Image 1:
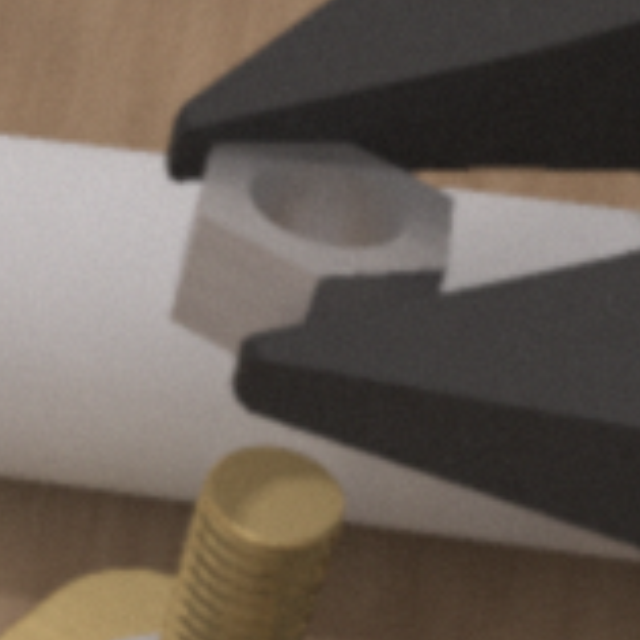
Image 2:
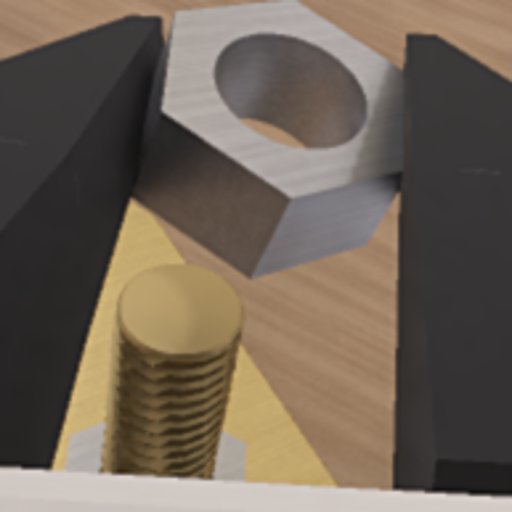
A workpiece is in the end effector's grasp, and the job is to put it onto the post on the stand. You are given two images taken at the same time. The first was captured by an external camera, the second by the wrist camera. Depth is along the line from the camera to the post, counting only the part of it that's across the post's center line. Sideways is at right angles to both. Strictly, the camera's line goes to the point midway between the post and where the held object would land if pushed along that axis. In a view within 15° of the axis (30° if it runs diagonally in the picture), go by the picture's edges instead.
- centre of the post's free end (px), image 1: (275, 492)
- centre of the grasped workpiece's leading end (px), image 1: (294, 312)
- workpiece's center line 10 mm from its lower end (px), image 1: (327, 207)
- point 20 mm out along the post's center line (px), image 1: (328, 319)
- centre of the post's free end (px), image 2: (181, 306)
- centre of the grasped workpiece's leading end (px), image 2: (253, 173)
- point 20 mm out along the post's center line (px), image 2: (205, 139)
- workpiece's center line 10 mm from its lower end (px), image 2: (291, 90)
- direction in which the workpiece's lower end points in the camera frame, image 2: [-0.37, 0.68, 0.63]
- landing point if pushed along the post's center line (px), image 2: (229, 308)
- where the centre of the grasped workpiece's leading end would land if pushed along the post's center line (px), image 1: (251, 456)

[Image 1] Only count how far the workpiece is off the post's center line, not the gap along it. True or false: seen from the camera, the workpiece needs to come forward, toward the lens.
True

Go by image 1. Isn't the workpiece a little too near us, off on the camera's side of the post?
No

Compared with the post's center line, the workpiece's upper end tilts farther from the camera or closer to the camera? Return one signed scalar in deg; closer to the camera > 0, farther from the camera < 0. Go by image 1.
-12

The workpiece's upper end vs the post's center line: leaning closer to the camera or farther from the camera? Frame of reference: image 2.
closer

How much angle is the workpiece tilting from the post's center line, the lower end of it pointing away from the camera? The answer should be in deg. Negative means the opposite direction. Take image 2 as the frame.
6

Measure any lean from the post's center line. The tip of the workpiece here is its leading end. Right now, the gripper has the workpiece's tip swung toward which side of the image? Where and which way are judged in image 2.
Left

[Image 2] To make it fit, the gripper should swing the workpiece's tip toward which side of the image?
Right
